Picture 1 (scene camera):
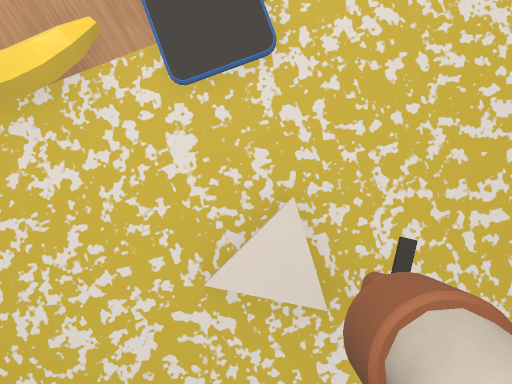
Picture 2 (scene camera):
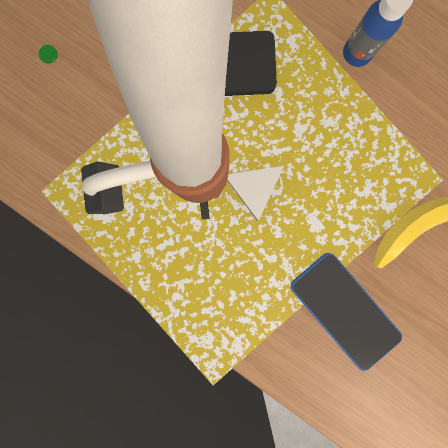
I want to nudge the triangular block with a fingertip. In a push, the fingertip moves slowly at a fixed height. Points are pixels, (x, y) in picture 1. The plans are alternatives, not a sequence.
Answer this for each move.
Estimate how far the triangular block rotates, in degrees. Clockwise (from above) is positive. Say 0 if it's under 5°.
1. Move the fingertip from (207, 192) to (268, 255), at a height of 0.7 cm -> 0
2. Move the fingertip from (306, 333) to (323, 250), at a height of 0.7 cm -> -45
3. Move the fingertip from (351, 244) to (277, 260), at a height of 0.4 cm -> 0
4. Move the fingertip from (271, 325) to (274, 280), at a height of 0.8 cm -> 0
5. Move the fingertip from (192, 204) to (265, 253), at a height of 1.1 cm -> 0
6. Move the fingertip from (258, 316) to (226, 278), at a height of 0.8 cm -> 15
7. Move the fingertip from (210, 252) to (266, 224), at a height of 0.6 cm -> 9
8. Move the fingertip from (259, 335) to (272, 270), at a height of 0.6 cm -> 0
